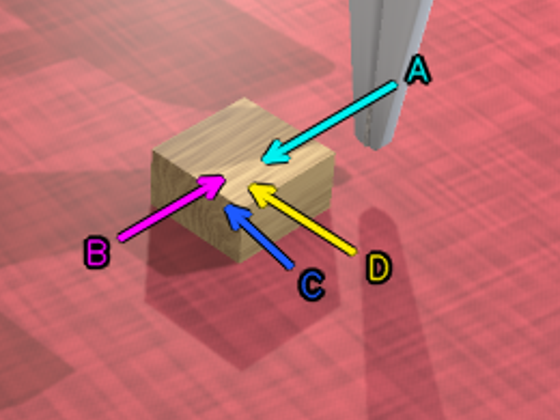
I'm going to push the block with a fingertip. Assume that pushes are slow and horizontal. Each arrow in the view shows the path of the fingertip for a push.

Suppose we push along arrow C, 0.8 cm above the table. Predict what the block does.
It slides, and turns clockwise by about 20° (seen from above).
